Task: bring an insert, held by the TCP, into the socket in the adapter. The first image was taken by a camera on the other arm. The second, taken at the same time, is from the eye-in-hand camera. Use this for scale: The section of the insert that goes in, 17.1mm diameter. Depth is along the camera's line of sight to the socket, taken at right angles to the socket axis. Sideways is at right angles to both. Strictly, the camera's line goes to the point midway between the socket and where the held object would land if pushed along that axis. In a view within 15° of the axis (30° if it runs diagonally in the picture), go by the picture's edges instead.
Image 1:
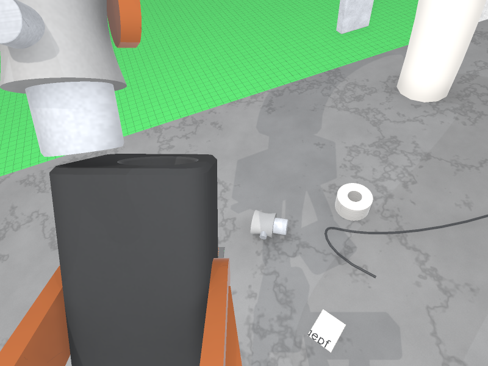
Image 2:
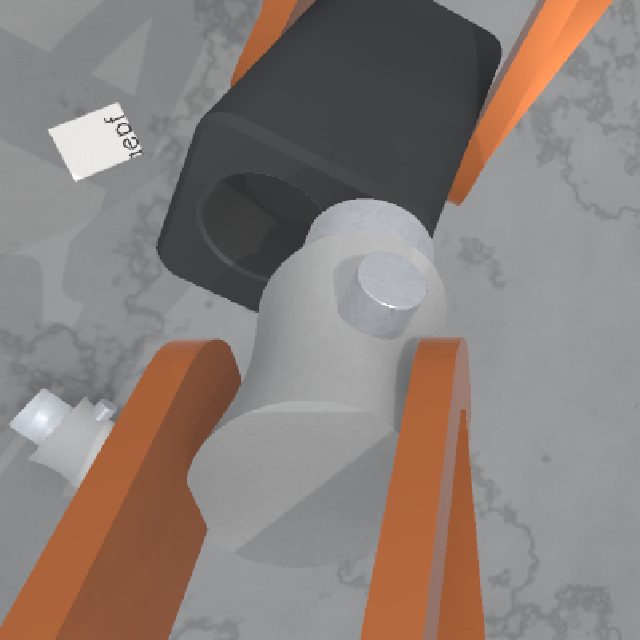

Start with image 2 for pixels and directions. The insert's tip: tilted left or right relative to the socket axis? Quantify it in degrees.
7° left
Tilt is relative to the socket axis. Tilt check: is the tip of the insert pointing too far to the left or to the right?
left
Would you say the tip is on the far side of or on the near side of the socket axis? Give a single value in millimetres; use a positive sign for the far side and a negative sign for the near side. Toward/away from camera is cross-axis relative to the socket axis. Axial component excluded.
-10
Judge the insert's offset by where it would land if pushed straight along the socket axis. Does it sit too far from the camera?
No.
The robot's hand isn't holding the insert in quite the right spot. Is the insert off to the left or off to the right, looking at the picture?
It's off to the right.
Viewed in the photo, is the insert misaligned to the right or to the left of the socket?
Right
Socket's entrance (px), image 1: (159, 160)
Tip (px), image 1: (85, 150)
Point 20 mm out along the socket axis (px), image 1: (155, 79)
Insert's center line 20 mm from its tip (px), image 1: (65, 58)
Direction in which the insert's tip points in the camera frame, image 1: [0.11, 0.97, 0.21]
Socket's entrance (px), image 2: (265, 230)
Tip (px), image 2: (372, 245)
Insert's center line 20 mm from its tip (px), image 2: (340, 358)
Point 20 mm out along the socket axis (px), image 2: (198, 329)
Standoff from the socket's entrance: 3 mm
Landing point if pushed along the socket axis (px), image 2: (379, 231)
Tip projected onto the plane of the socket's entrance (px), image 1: (86, 164)
